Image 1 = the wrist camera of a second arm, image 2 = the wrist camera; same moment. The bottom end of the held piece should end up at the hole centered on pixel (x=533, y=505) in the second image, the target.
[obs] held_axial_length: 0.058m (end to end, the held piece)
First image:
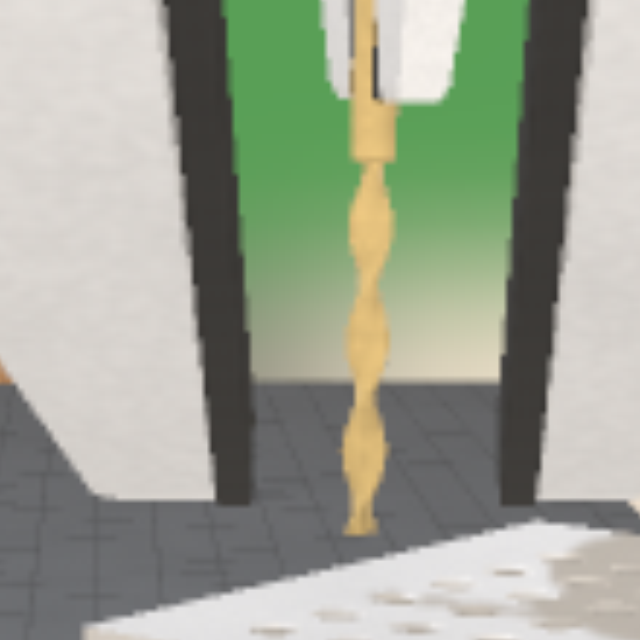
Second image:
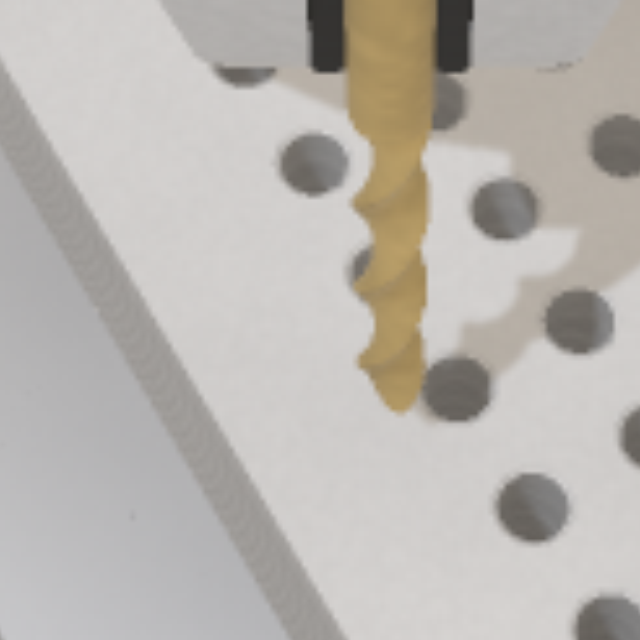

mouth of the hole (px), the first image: (338, 613)
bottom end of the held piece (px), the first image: (361, 532)
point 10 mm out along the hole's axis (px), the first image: (338, 497)
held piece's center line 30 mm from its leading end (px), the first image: (372, 186)
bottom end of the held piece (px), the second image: (390, 385)
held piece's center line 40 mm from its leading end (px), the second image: (390, 20)
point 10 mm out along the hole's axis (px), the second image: (544, 447)
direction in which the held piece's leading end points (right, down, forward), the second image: [0.00, 0.42, 0.91]
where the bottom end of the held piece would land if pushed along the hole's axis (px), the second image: (389, 417)
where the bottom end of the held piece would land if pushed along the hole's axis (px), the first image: (360, 591)
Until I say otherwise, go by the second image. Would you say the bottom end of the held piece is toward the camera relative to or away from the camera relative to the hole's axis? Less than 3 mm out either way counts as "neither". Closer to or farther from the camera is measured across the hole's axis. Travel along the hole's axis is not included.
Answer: away
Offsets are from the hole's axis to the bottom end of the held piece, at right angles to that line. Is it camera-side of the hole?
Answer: No.
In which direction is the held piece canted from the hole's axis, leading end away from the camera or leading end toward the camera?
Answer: toward
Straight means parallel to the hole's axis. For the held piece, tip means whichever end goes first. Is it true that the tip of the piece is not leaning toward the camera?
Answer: No
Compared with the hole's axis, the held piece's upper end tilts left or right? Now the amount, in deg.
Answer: left, 1°
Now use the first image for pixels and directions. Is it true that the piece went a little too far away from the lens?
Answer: Yes
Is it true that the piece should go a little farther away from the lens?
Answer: No
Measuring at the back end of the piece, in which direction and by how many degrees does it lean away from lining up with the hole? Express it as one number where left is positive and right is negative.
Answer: -2°
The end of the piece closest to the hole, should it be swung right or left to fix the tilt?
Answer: It should be swung right.
